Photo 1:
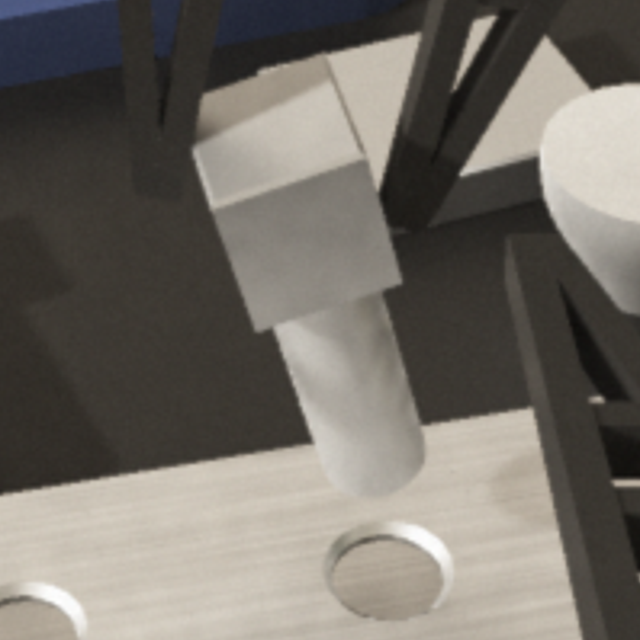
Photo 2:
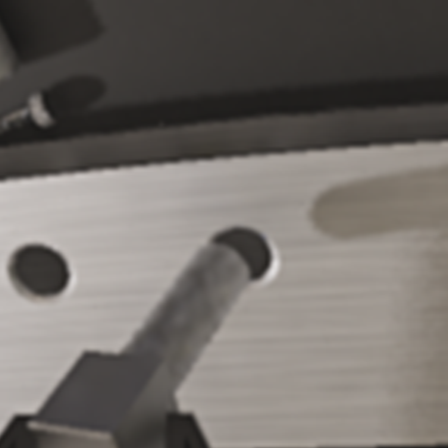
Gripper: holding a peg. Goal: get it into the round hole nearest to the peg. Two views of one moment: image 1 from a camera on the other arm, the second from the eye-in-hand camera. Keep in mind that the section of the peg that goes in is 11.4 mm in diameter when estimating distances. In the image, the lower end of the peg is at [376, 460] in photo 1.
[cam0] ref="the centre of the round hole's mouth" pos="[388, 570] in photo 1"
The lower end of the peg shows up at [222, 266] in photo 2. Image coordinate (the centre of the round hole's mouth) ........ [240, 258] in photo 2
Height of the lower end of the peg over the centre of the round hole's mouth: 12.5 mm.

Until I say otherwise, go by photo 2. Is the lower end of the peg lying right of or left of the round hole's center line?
Left

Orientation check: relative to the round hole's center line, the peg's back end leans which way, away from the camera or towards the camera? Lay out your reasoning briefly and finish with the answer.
Tip at [222, 266]
30 mm back along its center line: [150, 369]
If it were straight, that would be at [190, 358]
The difference has a component of 27.2 px away from the camera
At about 5.09 px/mm, that's 27.2 / 5.09 = 5.3 mm
Its back end leans asin(5.3 / 30) = 10° that way, so its tip points towards the camera
Final answer: Away

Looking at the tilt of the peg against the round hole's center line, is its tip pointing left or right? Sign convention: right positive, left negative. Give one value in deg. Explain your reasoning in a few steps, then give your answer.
Tip at [222, 266]
30 mm back along its center line: [150, 369]
If it were straight, that would be at [190, 358]
The difference has a component of 34.8 px left
At about 6.26 px/mm, that's 34.8 / 6.26 = 5.6 mm
Its back end leans asin(5.6 / 30) = 11° that way, so its tip points right
Final answer: 11

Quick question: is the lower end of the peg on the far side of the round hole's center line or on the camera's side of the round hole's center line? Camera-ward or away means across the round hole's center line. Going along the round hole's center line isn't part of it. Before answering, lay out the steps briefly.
Photo 2: tip at [222, 266], round hole at [240, 258]
Photo 1: tip at [376, 460], round hole at [388, 570]
Let g be the gap along the axis, d the offset away from photo 2's camera, and s the offset to the right in photo 2
s ≈ -2.6 mm
In photo 2 it looks 2.3 mm out along the axis: 0.5 g + 0.87 d + 0.01 s = 2.3
In photo 1 it looks 11.8 mm out along the axis: 0.65 g - 0.76 d - 0.11 s = 11.8
Solving: g = 12.5 mm, d = -4.5 mm
Final answer: Camera's side
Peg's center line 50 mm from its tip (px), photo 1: [277, 153]
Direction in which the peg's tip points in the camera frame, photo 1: [0.26, 0.63, 0.73]
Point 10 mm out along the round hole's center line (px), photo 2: [232, 284]
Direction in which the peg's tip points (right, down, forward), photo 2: [0.44, -0.65, 0.62]
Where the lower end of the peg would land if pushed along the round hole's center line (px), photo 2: [234, 234]
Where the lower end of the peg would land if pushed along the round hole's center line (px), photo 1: [372, 536]
